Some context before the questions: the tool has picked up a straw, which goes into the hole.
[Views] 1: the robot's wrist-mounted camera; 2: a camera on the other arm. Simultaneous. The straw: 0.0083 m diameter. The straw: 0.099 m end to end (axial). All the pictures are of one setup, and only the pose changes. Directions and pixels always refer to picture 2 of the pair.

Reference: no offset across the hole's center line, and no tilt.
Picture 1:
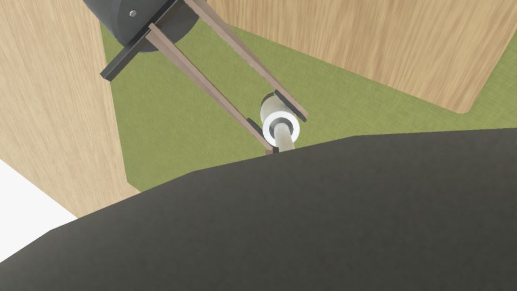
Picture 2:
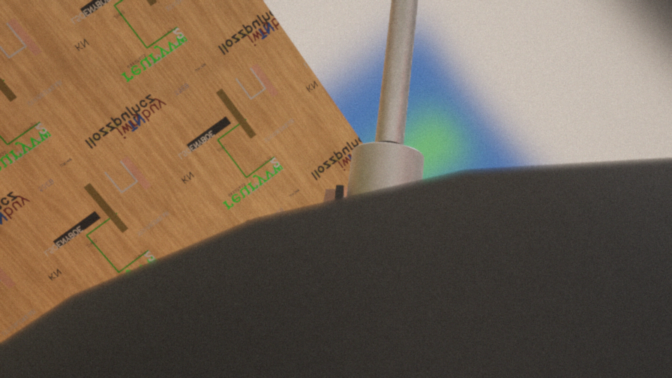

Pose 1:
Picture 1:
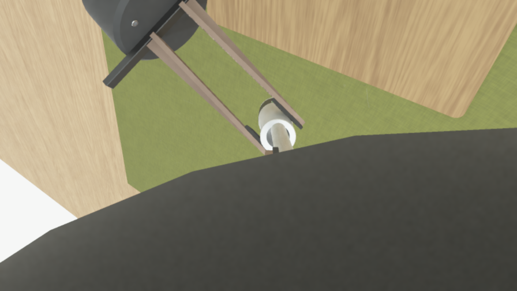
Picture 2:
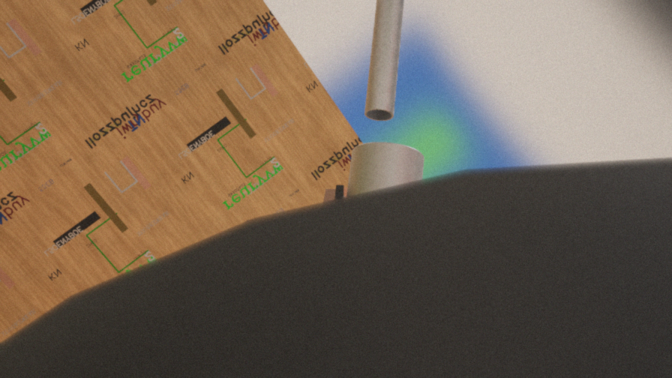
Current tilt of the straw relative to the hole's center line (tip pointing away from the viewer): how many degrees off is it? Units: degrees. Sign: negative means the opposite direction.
-1
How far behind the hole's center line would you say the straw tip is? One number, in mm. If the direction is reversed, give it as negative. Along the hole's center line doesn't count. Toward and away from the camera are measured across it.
-4.4
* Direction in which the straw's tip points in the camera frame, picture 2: [-0.11, 0.96, -0.26]
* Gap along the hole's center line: 9.9 mm

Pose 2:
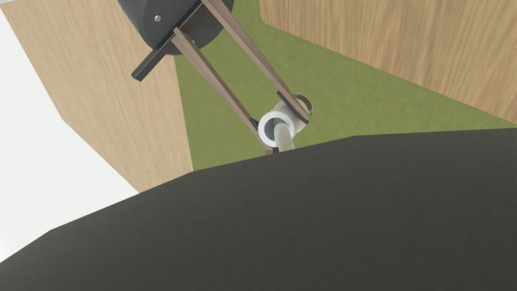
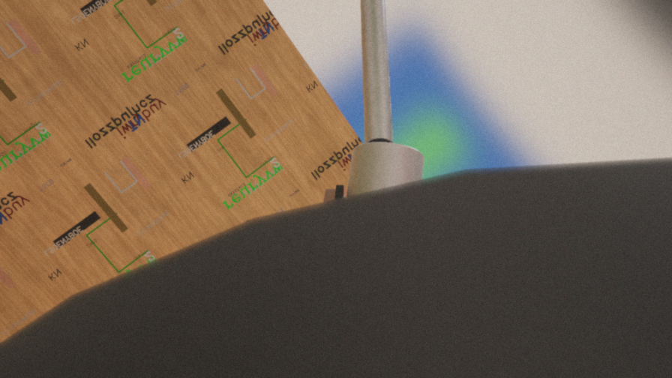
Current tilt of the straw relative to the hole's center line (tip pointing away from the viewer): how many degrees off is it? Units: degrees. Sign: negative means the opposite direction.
-9
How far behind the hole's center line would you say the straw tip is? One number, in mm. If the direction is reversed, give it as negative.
2.3
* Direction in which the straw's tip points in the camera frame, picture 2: [0.01, 0.92, -0.40]
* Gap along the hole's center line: 3.4 mm

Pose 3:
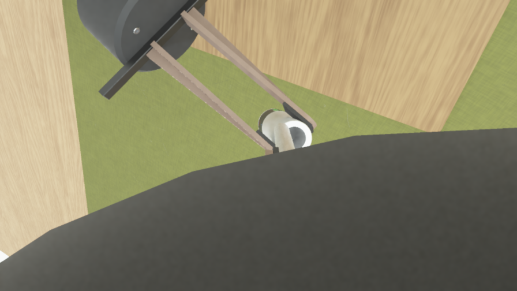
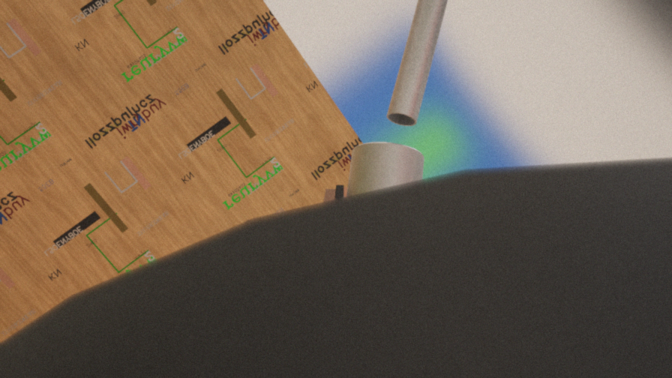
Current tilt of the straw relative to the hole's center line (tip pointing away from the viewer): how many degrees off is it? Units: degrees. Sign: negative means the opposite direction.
0
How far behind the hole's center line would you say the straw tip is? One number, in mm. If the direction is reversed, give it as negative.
-9.7
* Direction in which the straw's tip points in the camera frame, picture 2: [-0.27, 0.94, -0.22]
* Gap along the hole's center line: 7.0 mm

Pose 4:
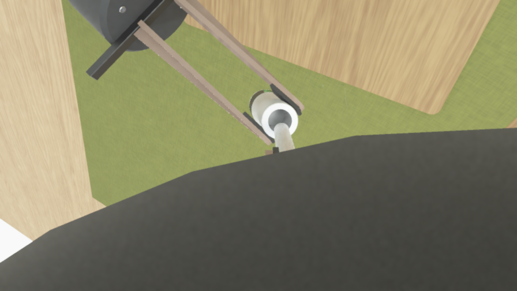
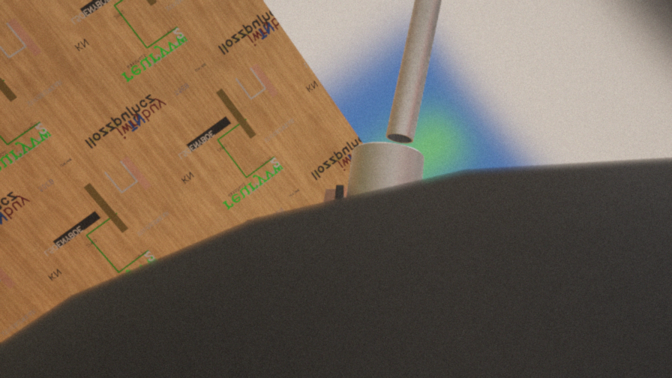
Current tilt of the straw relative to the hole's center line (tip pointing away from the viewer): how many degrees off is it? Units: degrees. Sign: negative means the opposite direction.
2
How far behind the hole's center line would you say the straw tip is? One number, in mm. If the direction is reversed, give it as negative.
3.1
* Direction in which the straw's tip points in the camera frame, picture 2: [-0.22, 0.96, -0.20]
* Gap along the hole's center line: 6.3 mm

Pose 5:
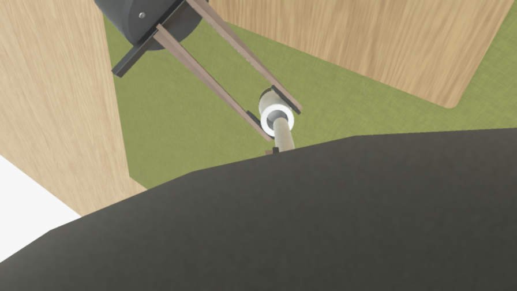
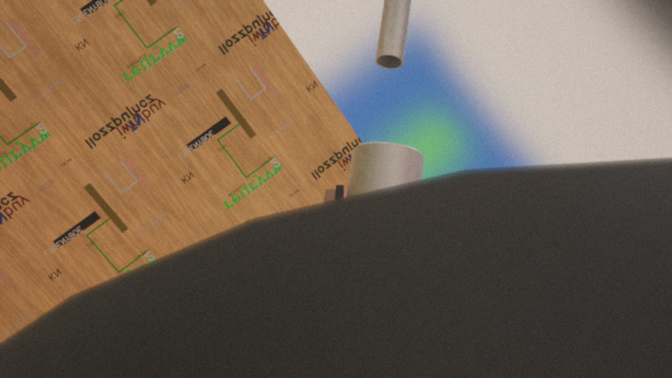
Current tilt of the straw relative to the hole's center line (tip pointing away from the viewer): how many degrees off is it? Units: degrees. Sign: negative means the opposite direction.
-2
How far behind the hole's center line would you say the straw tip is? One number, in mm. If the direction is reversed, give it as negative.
-1.4
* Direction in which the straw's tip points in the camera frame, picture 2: [-0.15, 0.95, -0.27]
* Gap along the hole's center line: 28.4 mm
